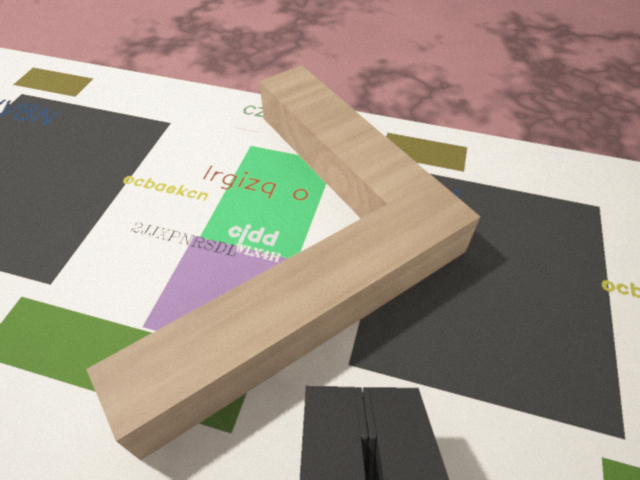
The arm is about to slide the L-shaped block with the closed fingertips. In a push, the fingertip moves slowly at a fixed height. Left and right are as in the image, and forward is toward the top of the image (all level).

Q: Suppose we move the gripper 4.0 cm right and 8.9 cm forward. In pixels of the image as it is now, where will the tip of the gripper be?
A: (457, 171)

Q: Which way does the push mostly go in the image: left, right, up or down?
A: up

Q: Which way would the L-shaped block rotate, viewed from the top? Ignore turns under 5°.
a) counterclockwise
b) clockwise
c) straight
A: a

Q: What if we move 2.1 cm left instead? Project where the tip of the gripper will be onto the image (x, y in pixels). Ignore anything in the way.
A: (273, 424)
